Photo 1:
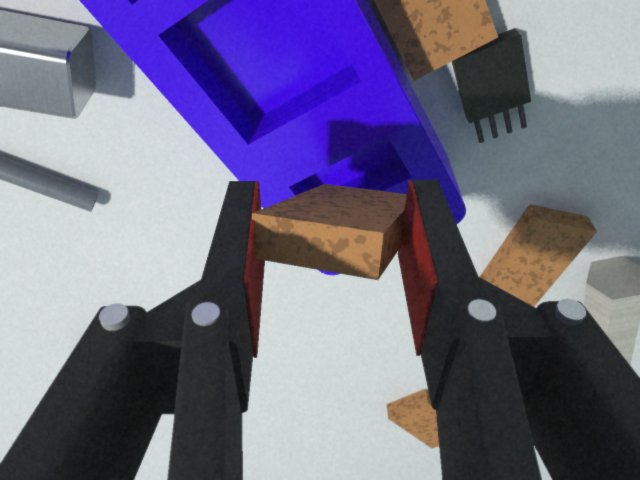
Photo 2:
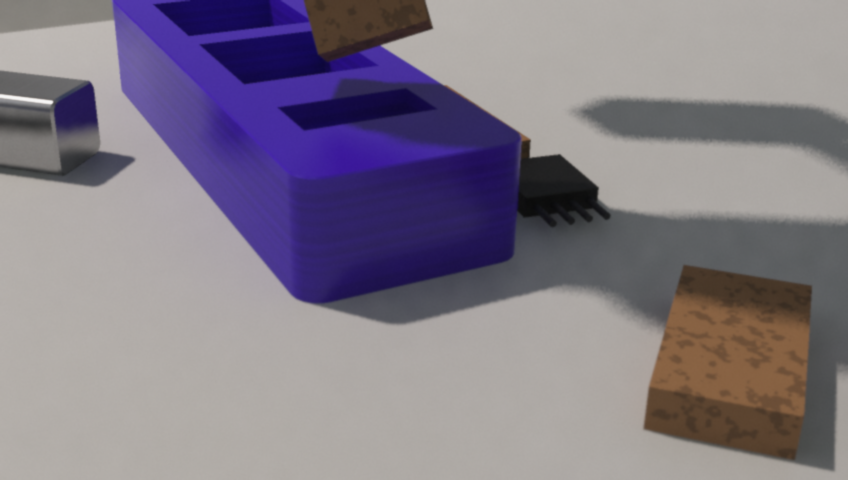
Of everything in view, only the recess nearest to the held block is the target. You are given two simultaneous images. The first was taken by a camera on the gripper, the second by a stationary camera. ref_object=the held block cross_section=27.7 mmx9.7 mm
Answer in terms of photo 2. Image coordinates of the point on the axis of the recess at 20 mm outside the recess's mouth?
(357, 29)

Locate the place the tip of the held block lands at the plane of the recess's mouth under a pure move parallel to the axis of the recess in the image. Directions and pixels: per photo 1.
(363, 173)

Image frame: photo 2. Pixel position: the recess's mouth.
(357, 108)

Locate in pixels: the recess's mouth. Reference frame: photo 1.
(349, 182)

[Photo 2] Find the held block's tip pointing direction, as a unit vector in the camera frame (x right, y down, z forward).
[0.27, 0.96, -0.07]

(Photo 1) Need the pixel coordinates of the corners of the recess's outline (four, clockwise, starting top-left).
(288, 187), (387, 136), (411, 177), (316, 222)

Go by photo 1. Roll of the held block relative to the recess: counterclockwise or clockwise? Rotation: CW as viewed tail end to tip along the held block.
clockwise

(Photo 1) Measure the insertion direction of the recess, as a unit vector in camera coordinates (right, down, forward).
[-0.02, -0.68, 0.73]

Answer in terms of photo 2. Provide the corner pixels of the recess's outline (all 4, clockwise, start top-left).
(277, 107), (406, 87), (438, 109), (303, 130)

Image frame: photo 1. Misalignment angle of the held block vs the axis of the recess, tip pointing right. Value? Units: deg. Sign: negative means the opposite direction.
14.2

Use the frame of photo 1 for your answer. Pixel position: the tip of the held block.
(368, 205)

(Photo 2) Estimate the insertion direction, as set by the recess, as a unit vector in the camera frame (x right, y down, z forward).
[-0.02, 0.89, 0.45]

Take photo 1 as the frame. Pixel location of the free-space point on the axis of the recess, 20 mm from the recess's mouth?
(354, 223)

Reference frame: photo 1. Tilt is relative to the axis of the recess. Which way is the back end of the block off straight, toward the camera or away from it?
Toward the camera, by 32.0°.

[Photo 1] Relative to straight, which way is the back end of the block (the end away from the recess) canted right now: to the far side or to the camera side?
Camera side

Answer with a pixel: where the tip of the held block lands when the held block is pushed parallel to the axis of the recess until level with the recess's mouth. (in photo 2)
(376, 104)

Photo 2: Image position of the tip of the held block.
(376, 41)

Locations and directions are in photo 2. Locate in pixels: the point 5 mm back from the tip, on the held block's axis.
(371, 22)

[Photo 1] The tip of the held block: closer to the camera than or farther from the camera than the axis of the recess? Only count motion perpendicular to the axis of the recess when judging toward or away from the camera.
closer

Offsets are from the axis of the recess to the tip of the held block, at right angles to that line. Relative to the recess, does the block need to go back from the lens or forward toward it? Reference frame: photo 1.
Back from the lens, 2.6 mm.
